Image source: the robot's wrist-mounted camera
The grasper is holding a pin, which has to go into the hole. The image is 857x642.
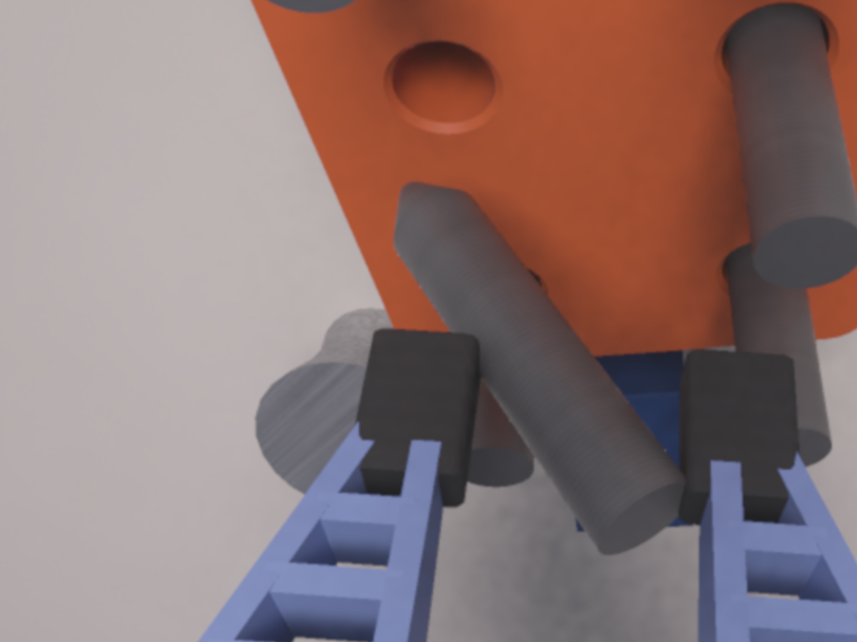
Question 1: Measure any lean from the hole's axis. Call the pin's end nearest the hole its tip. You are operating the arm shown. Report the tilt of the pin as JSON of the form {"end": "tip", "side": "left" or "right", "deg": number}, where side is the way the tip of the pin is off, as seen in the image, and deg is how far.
{"end": "tip", "side": "left", "deg": 31}

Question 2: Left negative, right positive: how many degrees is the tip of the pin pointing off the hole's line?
-31°

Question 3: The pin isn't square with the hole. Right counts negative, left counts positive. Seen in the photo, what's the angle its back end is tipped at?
-31°

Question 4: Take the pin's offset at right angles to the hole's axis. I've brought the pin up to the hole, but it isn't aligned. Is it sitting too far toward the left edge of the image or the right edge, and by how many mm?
The left edge, 2.6 mm

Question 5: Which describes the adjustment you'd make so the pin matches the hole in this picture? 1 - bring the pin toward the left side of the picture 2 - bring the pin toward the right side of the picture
2

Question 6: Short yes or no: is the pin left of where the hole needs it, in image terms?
Yes

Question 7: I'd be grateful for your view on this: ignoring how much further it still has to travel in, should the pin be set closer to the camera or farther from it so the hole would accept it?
closer

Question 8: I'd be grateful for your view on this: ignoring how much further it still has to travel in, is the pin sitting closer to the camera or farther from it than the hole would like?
farther

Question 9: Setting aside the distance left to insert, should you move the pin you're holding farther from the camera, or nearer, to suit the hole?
Nearer

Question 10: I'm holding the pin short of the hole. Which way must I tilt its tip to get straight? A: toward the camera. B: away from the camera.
A

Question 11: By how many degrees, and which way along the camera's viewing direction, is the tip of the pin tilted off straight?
6° away from the camera
